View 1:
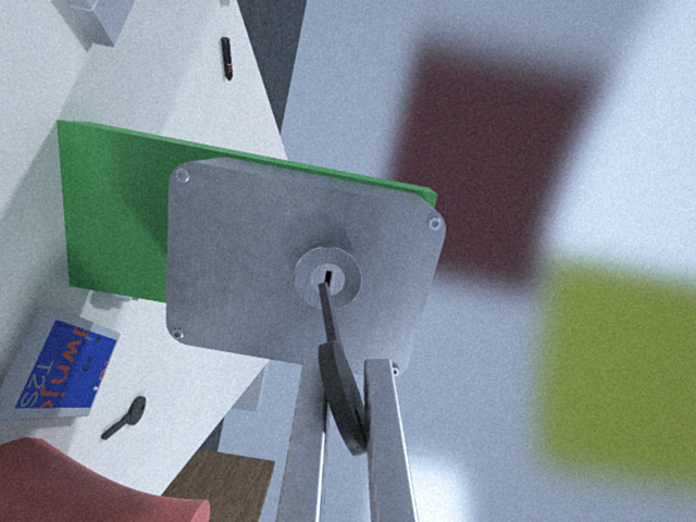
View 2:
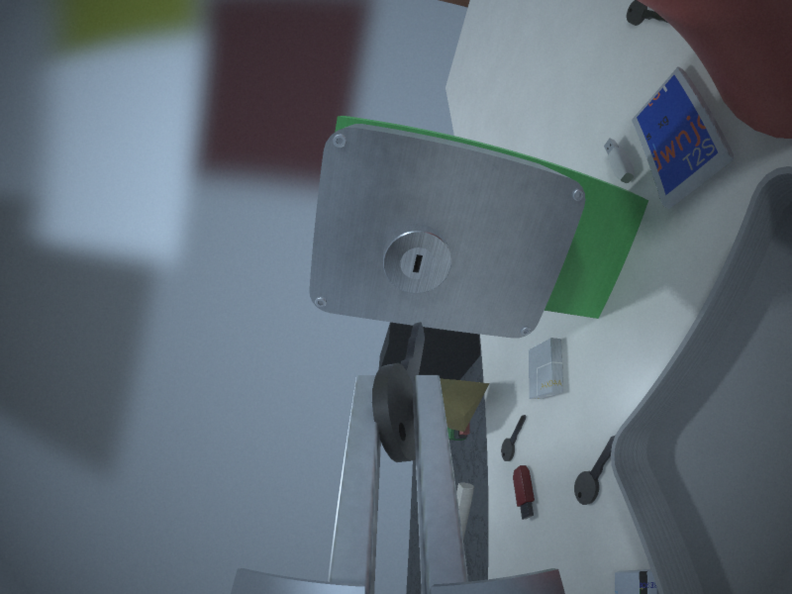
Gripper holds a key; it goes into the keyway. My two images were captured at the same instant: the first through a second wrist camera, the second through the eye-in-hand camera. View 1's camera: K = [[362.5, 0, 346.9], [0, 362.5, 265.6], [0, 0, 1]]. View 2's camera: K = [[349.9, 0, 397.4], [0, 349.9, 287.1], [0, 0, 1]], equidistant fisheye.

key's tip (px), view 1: (324, 287)
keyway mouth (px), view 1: (327, 279)
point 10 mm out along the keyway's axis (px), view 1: (325, 289)
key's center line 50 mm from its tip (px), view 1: (351, 426)
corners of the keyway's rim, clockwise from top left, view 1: (326, 270), (332, 271), (329, 289), (323, 288)
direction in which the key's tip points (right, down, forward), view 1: [-0.15, -0.45, 0.88]
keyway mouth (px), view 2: (417, 263)
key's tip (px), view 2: (418, 325)
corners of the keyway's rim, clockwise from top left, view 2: (416, 254), (422, 255), (418, 272), (412, 271)
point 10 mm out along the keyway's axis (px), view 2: (419, 275)
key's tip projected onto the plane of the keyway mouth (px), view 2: (413, 283)
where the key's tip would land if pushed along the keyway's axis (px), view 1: (330, 258)
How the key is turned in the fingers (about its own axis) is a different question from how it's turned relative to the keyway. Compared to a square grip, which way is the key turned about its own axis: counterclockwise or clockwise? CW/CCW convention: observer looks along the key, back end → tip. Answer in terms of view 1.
counterclockwise
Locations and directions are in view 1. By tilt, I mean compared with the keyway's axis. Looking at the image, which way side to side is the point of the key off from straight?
Left
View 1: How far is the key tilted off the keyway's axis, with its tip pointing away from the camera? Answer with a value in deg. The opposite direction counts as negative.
-5.7
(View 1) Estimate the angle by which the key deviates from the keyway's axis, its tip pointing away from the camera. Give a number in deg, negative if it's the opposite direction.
-5.7
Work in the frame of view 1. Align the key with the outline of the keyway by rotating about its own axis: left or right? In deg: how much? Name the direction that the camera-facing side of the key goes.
right, 30.4°
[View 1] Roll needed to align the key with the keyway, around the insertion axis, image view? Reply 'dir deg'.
cw 30.4
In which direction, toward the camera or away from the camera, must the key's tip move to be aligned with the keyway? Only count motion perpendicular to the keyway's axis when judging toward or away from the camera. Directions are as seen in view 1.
away
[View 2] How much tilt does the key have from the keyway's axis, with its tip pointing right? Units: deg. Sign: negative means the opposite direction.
+8.6
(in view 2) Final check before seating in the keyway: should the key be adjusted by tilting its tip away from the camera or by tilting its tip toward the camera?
It should be adjusted by tilting its tip 9.3° toward the camera.
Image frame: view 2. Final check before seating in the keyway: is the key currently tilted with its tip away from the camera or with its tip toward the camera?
It is tilted with its tip 9.3° away from the camera.
